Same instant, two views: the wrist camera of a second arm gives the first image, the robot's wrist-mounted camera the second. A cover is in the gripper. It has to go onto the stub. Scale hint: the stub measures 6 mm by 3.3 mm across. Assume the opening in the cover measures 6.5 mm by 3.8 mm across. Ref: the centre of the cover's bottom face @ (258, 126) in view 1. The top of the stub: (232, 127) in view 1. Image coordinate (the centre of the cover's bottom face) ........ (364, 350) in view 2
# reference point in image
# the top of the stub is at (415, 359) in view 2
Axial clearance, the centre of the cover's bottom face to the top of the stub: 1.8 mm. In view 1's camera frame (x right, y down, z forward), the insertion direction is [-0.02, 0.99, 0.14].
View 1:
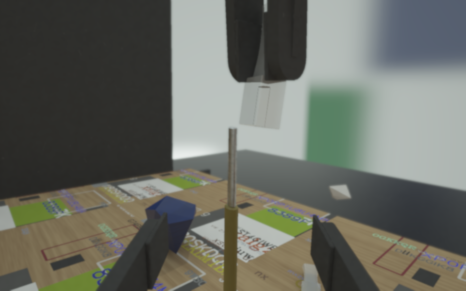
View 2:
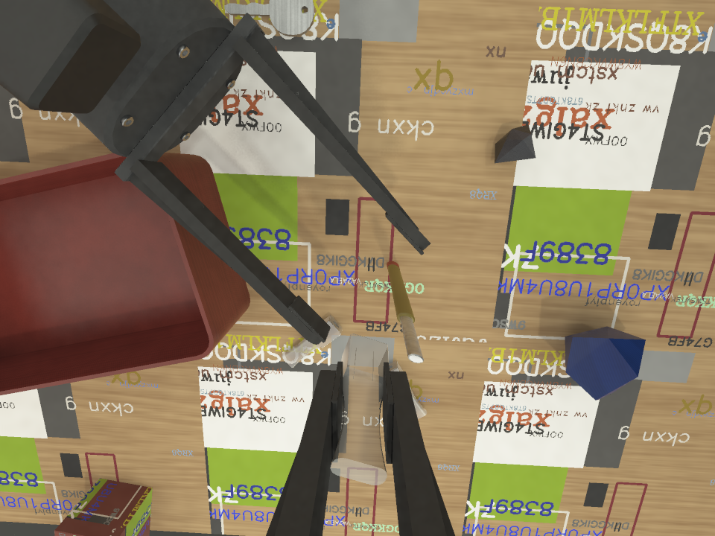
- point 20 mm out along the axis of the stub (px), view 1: (233, 81)
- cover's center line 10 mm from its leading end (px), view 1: (262, 101)
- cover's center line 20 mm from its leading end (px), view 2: (362, 390)
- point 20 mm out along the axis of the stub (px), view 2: (423, 391)
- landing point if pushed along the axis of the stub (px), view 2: (364, 348)
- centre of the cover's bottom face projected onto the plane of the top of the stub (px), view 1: (258, 131)

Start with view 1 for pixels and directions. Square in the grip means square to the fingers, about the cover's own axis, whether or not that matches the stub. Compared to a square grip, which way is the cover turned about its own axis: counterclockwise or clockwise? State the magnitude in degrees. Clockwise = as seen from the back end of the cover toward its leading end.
clockwise, 19°

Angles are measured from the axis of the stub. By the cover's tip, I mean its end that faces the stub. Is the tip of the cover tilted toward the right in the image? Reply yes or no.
no

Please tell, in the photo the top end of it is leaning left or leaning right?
right

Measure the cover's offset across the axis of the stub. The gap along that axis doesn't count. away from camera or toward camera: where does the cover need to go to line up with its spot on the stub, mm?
away from camera, 15.6 mm

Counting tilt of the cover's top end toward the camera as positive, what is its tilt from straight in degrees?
-6°

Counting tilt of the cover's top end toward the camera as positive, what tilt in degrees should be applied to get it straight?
6°

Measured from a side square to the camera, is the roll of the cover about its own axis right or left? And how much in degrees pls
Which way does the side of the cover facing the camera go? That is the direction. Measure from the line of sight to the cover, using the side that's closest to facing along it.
right, 31°
